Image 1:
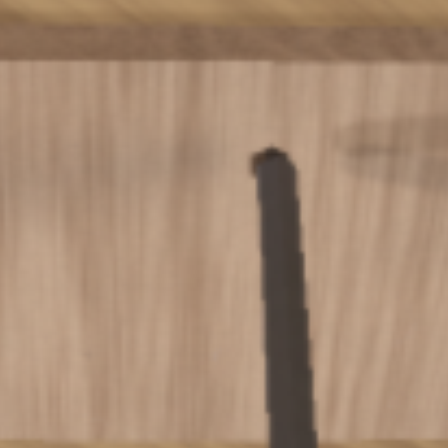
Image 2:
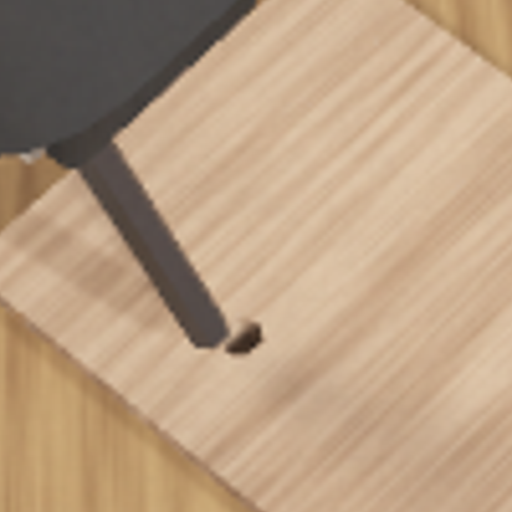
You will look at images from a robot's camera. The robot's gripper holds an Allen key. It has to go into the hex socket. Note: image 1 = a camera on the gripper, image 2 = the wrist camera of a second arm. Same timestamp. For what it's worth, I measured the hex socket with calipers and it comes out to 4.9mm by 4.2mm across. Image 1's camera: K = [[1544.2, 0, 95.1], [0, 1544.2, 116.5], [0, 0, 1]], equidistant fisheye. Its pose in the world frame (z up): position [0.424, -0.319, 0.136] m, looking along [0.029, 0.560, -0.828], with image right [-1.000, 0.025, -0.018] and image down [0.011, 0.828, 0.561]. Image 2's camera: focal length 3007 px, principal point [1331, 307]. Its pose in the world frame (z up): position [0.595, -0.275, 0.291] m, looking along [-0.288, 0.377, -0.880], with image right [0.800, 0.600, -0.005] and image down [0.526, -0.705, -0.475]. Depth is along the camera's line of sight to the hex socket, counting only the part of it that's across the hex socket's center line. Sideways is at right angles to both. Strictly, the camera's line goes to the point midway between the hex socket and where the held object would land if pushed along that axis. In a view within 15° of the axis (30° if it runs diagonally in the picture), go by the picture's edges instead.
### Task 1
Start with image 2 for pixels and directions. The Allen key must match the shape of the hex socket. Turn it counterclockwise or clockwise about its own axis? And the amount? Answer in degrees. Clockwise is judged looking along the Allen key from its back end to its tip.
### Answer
Unclear from this view: somewhere between 17° clockwise and 11° counterclockwise. I'd look again from closer, or from another side.
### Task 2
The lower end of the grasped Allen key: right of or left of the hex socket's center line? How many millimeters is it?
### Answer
Left, 2.3 mm
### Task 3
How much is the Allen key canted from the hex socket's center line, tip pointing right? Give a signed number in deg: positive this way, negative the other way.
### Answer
-1
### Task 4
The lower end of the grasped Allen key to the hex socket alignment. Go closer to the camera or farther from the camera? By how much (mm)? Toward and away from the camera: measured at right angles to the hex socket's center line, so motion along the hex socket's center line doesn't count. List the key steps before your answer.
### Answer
Image 2: tip at [210, 333], hex socket at [241, 337]
Image 1: tip at [276, 171], hex socket at [270, 164]
Let g be the gap along the axis, d the offset away from image 2's camera, and s the offset to the right in image 2
s ≈ -2.3 mm
In image 2 it looks 2.1 mm out along the axis: 0.56 g + 0.83 d + 0.01 s = 2.1
In image 1 it looks 0.5 mm across the axis (right is positive): 0.92 d - 0.39 s = 0.5
Solving: g = 4.4 mm, d = -0.4 mm
Answer: Farther, 0.4 mm
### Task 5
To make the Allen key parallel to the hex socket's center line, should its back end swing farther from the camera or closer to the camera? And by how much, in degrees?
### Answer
Farther, 2°
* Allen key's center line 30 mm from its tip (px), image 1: [289, 384]
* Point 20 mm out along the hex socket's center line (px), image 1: [286, 291]
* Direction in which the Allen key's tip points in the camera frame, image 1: [0.06, -0.57, 0.82]
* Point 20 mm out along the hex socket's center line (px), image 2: [177, 245]
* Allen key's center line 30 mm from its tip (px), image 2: [118, 190]
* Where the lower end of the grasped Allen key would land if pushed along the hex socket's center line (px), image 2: [224, 353]
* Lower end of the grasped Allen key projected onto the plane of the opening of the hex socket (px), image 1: [273, 146]
